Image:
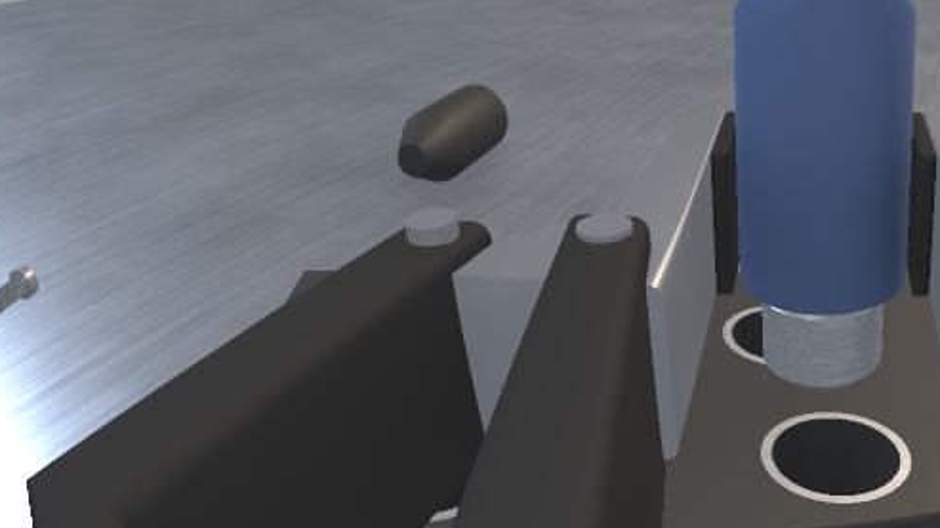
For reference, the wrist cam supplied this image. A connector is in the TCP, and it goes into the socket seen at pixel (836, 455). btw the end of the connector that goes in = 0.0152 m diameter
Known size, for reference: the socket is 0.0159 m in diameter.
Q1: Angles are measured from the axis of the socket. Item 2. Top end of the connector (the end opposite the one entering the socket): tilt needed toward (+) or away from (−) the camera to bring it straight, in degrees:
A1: -1.9°
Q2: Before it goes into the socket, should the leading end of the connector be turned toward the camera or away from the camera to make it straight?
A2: toward
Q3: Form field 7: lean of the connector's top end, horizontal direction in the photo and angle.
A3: Left, 4.1°
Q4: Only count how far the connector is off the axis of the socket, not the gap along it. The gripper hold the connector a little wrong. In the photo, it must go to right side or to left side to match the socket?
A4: Right side
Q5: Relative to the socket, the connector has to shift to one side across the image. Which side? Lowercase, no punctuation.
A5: right
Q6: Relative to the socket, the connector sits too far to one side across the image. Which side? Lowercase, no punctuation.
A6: left
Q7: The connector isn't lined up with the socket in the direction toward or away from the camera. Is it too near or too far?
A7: Too far
